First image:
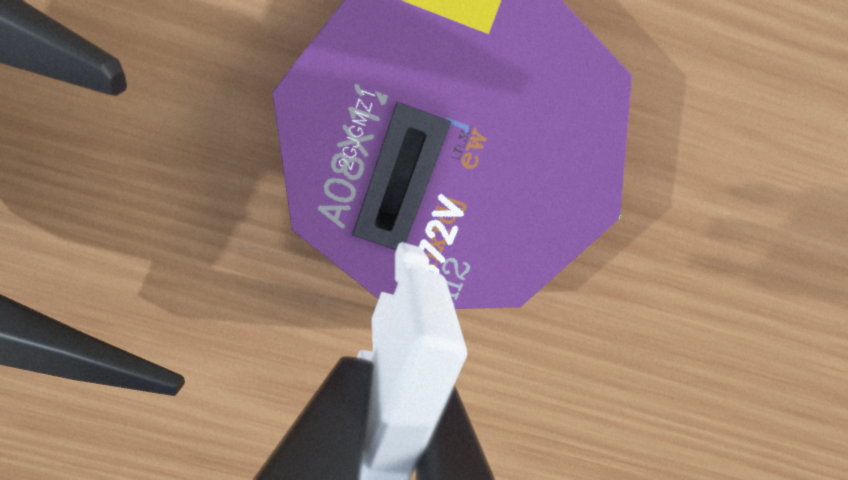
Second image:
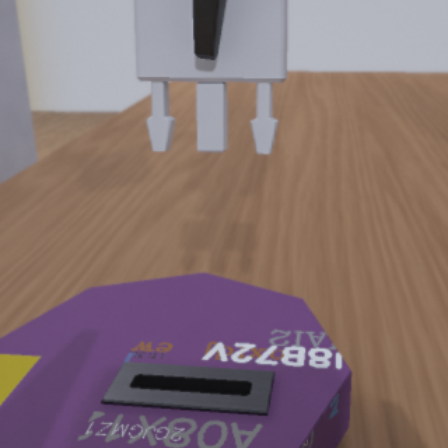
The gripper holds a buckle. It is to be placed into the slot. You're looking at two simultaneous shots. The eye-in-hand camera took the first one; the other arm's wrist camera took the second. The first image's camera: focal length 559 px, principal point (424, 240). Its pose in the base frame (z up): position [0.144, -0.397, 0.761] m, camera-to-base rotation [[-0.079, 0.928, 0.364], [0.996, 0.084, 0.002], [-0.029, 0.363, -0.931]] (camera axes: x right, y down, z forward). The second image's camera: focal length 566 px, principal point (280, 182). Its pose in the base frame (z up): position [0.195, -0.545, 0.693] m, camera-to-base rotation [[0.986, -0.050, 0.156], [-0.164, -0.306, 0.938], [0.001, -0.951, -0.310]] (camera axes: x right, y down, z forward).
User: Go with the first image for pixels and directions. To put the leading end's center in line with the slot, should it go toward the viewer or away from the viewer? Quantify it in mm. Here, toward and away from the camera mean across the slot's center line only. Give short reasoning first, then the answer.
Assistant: The first image: leading end at (387, 307), slot at (399, 181)
The second image: leading end at (212, 151), slot at (191, 384)
Let g be the gap along the axis, d the offset away from the first image's camera, and s the offset to the right in the first image
s ≈ 4.1 mm
In the first image it looks 26.5 mm out along the axis: 0.27 g + 0.96 d - 0.04 s = 26.5
In the second image it looks 56.2 mm out along the axis: 0.8 g - 0.1 d + 0.6 s = 56.2
Solving: g = 68.2 mm, d = 8.6 mm
Final answer: 8.6 mm toward

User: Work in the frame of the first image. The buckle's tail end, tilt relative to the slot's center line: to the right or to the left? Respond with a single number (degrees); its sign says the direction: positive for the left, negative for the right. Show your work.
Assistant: Leading end at (387, 307)
30 mm back along its center line: (396, 399)
If it were straight, that would be at (371, 394)
The difference has a component of 25.3 px to the right
At about 6.08 px/mm, that's 25.3 / 6.08 = 4.2 mm
Its tail end leans asin(4.2 / 30) = 8° that way, so its leading end points to the left
Final answer: -8

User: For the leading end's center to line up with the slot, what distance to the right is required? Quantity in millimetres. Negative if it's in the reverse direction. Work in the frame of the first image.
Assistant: -4.1

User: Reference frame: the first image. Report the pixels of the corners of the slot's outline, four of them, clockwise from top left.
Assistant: (407, 126), (427, 133), (391, 232), (373, 226)

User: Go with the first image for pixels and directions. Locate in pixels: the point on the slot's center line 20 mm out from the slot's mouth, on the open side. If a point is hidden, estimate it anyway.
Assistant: (394, 199)

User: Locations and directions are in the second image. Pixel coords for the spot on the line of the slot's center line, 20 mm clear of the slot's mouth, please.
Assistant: (187, 324)

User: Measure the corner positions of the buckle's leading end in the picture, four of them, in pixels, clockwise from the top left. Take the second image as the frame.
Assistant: (152, 151), (158, 148), (272, 151), (269, 153)

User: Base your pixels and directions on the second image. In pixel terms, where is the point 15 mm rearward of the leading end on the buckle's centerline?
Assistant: (212, 92)

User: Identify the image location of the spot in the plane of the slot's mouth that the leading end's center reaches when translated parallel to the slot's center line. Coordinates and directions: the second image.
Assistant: (221, 375)

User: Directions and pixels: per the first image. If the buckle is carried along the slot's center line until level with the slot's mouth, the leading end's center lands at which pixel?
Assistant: (406, 207)

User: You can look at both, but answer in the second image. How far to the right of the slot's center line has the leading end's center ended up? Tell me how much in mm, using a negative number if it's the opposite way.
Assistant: +8.8

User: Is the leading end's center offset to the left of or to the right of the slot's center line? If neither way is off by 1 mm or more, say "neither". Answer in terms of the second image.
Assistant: right
